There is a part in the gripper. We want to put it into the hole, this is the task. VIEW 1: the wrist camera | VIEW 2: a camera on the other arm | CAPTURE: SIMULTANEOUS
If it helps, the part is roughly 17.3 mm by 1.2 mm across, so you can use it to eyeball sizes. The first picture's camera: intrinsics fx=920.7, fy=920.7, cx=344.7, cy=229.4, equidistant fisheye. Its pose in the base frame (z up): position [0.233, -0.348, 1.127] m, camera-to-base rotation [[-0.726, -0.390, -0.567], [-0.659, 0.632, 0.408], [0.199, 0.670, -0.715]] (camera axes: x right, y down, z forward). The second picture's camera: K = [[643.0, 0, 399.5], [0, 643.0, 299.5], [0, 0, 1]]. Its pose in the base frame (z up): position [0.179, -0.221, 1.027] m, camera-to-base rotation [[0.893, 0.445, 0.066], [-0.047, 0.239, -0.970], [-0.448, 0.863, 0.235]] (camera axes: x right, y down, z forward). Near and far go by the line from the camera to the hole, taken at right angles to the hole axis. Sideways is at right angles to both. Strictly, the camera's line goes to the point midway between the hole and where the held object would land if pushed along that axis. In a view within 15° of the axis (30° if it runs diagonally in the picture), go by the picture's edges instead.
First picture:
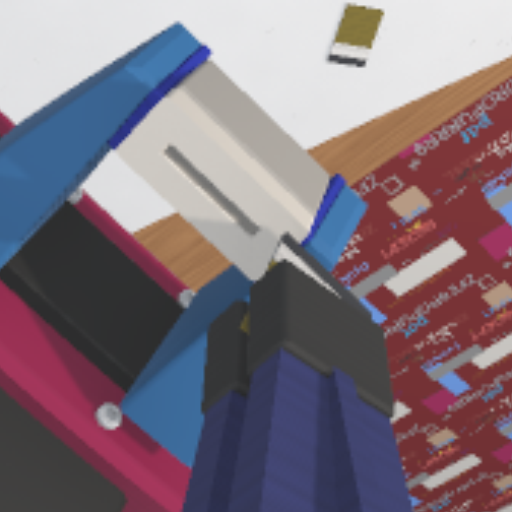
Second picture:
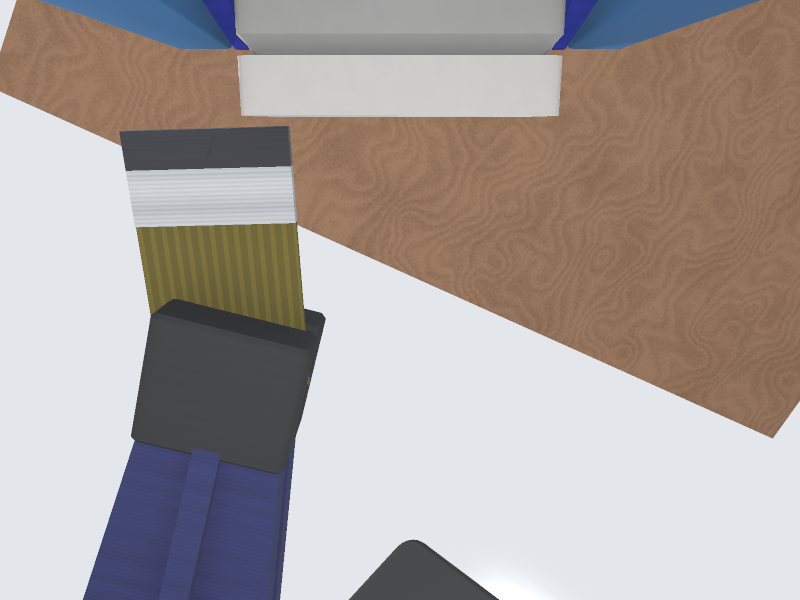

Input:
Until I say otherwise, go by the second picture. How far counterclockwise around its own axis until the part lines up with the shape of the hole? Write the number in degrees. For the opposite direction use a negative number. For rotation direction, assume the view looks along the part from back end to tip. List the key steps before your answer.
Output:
Across its tip, its midline runs from (121, 131) to (288, 126)
Matched to the hole, that would run from (121, 131) to (288, 126)
So it's rolled about 0°
So: 0
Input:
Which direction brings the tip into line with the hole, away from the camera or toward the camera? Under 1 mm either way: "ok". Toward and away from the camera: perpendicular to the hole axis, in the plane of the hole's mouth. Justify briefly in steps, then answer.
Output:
The second picture: tip at (204, 128), hole at (400, 116)
The first picture: tip at (327, 275), hole at (211, 191)
Let g be the gap along the axis, d the offset away from the second picture's camera, and s the offset to the right in the second picture
s ≈ -19.3 mm
In the second picture it looks 1.2 mm out along the axis: 1.0 g + 0.01 d = 1.2
In the first picture it looks 0.3 mm out along the axis: 0.45 g - 0.85 d - 0.27 s = 0.3
Solving: g = 1.1 mm, d = 6.4 mm
So: toward
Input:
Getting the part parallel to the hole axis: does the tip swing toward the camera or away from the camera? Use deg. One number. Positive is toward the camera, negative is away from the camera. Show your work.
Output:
If it were straight, the part would be seen about 91° from end-on
It's seen about 94° from end-on
Its back end leans 94 - 91 = 3° away from the camera, so its tip points toward the camera
So: -3
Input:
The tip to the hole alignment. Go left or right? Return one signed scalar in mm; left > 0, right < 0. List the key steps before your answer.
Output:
Tip at (204, 128), hole at (400, 116)
Gap along the axis ≈ 1.2 mm
Pushed straight in, it lands at (203, 116)
Its miss has a component of 196.0 px left
Scale that way ≈ 10.13 px/mm
Offset = 196.0 / 10.13 = 19.3 mm
So: -19.3
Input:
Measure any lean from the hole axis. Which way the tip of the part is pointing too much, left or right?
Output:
It points too much to the left.
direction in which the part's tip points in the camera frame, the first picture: [0.10, -0.35, 0.93]
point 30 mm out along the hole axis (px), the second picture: (400, 400)
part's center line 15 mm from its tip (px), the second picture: (222, 268)
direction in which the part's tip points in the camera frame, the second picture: [-0.03, -0.94, -0.33]
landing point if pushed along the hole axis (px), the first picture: (328, 271)
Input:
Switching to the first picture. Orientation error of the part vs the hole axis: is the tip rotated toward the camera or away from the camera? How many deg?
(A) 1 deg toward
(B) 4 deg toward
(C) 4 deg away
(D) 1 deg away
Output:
C
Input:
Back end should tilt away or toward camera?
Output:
away
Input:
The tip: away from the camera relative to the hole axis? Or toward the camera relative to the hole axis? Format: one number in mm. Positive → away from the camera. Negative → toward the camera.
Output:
3.2
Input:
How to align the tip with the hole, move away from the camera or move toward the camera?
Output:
toward
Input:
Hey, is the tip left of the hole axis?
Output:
no
